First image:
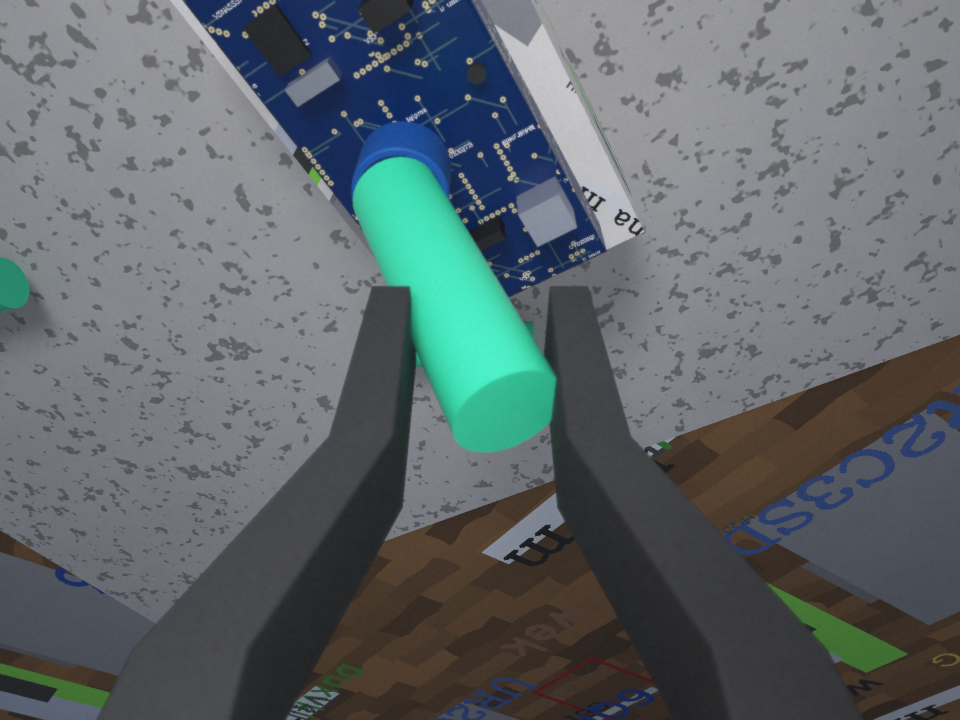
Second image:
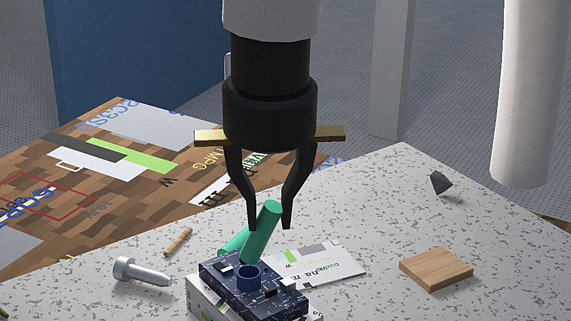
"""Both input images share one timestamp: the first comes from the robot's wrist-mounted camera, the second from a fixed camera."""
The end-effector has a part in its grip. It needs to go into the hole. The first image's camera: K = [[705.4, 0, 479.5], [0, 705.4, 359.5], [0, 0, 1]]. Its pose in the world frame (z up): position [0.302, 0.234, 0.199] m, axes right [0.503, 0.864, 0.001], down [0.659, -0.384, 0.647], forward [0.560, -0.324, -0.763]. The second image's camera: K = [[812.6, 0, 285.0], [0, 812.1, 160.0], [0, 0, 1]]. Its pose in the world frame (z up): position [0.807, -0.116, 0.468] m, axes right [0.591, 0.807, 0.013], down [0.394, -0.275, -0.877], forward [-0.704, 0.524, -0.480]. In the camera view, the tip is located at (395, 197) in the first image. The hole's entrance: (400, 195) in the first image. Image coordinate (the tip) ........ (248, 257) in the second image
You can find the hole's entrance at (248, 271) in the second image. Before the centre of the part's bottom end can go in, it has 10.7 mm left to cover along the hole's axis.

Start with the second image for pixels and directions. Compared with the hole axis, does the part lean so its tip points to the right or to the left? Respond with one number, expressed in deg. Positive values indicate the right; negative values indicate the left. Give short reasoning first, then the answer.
Tip at (248, 257)
50 mm back along its center line: (271, 212)
If it were straight, that would be at (248, 206)
The difference has a component of 22.7 px to the right
At about 1.26 px/mm, that's 22.7 / 1.26 = 18.0 mm
Its tail end leans asin(18.0 / 50) = 21° that way, so its tip points to the left
Answer: -21

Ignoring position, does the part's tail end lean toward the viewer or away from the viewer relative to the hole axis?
Toward

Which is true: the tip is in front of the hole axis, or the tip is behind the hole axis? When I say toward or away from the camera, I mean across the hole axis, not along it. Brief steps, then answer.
The second image: tip at (248, 257), hole at (248, 271)
The first image: tip at (395, 197), hole at (400, 195)
Let g be the gap along the axis, d the offset away from the second image's camera, and s the offset to the right in the second image
s ≈ 0.1 mm
In the second image it looks 11.6 mm out along the axis: 0.8 g + 0.59 d = 11.6
In the first image it looks 0.5 mm out along the axis: 0.47 g - 0.87 d - 0.15 s = 0.5
Solving: g = 10.7 mm, d = 5.2 mm
Answer: Behind
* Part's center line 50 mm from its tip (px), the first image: (491, 380)
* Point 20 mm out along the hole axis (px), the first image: (391, 245)
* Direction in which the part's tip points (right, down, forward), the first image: [-0.36, -0.68, 0.64]
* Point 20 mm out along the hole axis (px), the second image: (248, 251)
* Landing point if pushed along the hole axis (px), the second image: (248, 268)
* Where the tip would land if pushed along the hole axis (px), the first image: (400, 172)

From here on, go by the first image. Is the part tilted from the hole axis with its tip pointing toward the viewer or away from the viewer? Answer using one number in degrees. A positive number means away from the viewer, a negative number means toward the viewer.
-1

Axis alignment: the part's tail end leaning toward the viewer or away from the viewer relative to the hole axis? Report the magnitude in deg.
Away, 1°
